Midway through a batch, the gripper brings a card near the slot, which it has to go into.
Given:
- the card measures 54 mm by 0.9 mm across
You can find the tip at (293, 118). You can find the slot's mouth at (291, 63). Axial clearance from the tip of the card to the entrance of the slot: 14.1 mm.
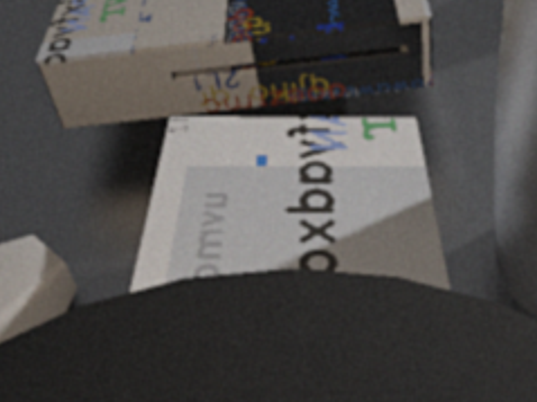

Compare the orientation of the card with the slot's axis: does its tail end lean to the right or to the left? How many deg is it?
Left, 2°
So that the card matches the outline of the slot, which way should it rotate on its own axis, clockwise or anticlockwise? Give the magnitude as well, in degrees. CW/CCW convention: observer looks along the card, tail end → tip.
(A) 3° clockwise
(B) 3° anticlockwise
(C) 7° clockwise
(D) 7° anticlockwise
D
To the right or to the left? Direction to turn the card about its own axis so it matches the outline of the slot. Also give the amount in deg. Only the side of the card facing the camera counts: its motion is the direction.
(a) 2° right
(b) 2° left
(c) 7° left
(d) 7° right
c
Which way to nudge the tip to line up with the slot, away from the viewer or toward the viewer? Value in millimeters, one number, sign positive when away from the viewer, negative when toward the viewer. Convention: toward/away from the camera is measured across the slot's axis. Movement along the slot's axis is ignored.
-4
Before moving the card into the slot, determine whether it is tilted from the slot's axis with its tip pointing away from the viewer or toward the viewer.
Away
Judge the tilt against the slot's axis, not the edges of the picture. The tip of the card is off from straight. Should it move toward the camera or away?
toward
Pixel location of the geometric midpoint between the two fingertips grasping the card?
(290, 388)
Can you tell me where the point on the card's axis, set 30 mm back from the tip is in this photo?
(292, 222)
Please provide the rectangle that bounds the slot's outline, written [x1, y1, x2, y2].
[176, 47, 405, 78]
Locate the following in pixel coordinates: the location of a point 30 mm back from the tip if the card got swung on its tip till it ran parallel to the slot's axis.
(297, 228)
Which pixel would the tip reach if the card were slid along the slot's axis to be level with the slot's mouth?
(292, 77)
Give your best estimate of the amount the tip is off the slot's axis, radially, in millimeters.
4 mm
